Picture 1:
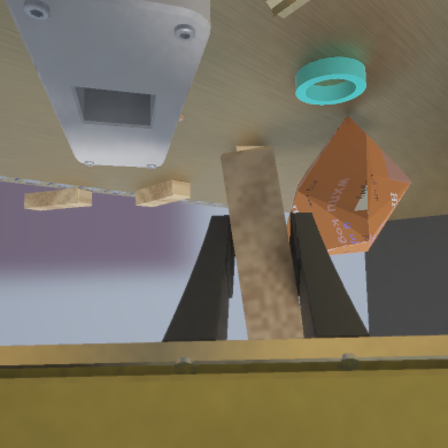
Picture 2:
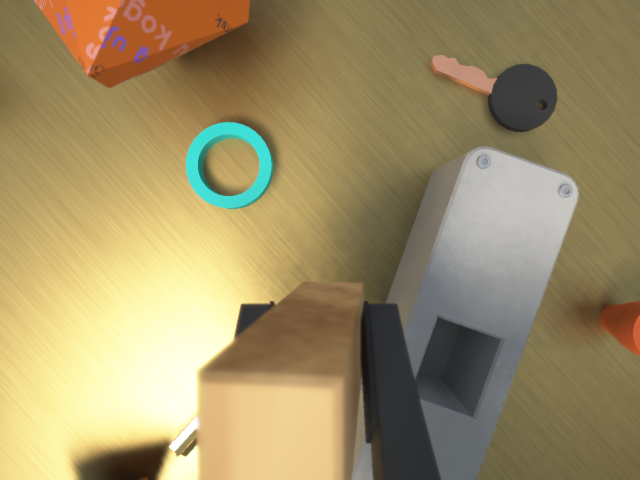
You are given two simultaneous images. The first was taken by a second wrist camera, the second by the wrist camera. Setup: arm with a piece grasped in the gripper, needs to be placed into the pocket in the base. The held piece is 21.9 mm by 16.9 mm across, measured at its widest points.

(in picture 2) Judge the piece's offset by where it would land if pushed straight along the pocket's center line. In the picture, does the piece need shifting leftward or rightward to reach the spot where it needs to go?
It needs shifting rightward.

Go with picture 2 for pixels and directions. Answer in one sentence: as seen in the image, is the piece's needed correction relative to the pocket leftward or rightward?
Its needed correction is rightward.

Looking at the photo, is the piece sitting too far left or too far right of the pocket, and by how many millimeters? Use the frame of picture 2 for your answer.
Too far left, 38.5 mm

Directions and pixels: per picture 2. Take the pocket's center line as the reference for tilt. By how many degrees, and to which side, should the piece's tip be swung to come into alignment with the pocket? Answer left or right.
7.3 degrees, left

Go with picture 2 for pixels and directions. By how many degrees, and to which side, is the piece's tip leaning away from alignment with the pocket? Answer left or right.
7.3 degrees, right

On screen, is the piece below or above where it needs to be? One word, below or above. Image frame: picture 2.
above

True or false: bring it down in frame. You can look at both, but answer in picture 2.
True

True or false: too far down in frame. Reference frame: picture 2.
False

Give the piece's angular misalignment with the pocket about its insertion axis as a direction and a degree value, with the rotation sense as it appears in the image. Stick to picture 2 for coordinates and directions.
anticlockwise 19.4 deg

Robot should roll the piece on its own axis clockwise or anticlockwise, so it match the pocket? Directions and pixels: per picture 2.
clockwise
